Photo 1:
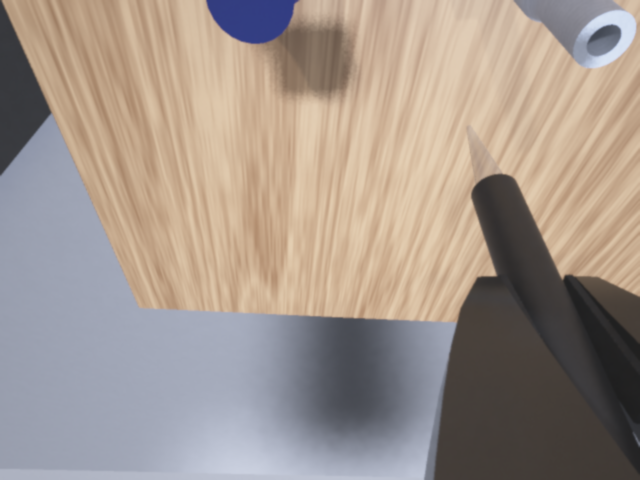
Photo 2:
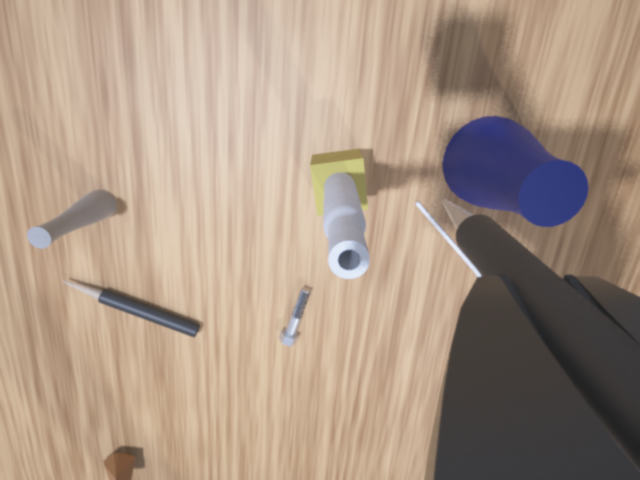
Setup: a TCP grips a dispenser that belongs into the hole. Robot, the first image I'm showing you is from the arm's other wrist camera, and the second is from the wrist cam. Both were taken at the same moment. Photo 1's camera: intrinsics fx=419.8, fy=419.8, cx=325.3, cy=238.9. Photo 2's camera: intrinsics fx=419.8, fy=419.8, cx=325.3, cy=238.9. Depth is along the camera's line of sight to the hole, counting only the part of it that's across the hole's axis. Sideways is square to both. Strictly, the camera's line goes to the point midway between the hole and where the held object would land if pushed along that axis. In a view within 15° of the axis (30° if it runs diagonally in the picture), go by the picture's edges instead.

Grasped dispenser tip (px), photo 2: [444, 201]
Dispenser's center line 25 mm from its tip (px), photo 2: [471, 228]
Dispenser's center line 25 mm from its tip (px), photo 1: [489, 181]
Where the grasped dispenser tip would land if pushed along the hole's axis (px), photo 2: [440, 197]
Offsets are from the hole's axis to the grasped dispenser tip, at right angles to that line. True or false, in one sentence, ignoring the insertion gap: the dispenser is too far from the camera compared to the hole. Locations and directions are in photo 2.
False, it is not too far from the camera.
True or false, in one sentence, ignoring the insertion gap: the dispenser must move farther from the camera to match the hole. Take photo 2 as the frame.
True, it must move farther from the camera.
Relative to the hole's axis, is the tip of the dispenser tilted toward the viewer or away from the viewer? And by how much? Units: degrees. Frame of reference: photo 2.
2.1 degrees toward
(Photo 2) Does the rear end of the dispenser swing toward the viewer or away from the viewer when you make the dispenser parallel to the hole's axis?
Toward
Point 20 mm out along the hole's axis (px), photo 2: [352, 285]
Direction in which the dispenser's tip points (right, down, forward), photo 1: [0.02, -0.72, 0.69]
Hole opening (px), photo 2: [349, 260]
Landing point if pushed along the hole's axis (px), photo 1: [465, 118]
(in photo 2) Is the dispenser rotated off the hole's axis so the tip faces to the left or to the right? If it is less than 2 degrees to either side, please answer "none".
none
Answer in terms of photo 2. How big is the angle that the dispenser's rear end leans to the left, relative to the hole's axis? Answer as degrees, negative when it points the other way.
-0.5
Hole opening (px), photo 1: [603, 40]
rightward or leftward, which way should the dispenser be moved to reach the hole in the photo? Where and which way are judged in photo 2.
leftward
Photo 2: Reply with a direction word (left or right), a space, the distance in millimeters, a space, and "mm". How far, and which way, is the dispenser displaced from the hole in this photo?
right 37.2 mm
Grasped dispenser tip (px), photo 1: [468, 127]
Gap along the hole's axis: 4.6 mm
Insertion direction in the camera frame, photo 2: [0.00, -0.35, 0.94]
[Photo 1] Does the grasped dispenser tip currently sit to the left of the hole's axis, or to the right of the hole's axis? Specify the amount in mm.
37.5 mm left
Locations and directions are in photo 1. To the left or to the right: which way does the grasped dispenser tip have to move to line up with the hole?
Right
